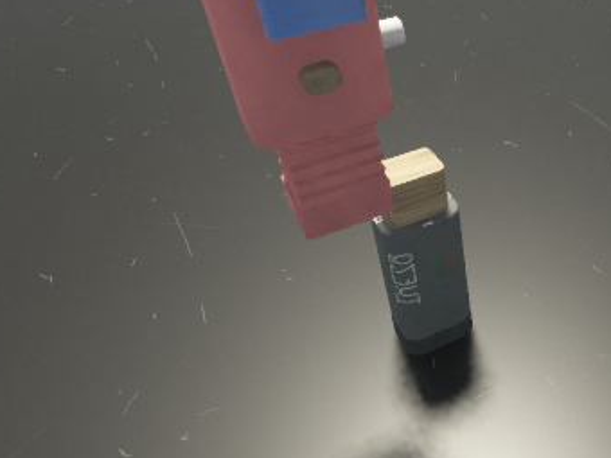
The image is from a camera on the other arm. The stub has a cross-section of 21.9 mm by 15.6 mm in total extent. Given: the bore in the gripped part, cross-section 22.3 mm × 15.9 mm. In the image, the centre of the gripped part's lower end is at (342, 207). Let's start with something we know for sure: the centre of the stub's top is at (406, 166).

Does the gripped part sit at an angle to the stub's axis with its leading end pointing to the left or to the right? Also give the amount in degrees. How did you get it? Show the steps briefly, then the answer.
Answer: Leading end at (342, 207)
50 mm back along its center line: (304, 55)
If it were straight, that would be at (304, 55)
The difference has a component of 0.0 px to the left
At about 4.07 px/mm, that's 0.0 / 4.07 = 0.0 mm
Its rear end leans asin(0.0 / 50) = 0° that way
Final answer: 0 degrees
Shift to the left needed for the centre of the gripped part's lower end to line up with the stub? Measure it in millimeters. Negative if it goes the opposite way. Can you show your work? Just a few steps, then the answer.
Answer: Leading end at (342, 207), stub at (406, 166)
Gap along the axis ≈ 4.1 mm
Pushed straight on, it lands at (345, 218)
Its miss has a component of 70.7 px to the left
Scale that way ≈ 3.19 px/mm
Offset = 70.7 / 3.19 = 22.2 mm
Final answer: -22.2
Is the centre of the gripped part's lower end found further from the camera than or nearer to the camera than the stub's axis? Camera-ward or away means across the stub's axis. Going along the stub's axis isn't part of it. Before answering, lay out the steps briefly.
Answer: Leading end at (342, 207), stub at (406, 166)
Gap along the axis ≈ 4.1 mm
Pushed straight on, it lands at (345, 218)
Its miss has a component of 38.9 px nearer to the camera
Scale that way ≈ 1.81 px/mm
Offset = 38.9 / 1.81 = 21.5 mm
Final answer: Nearer
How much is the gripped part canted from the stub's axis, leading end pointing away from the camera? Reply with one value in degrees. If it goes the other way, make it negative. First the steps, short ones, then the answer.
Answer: If it were straight, the gripped part would be seen about 54° from end-on
It's seen about 54° from end-on
Its rear end leans 54 - 54 = 0°
Final answer: 0
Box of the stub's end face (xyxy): [367, 146, 446, 189]
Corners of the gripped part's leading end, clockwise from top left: (288, 204), (373, 177), (396, 211), (307, 242)
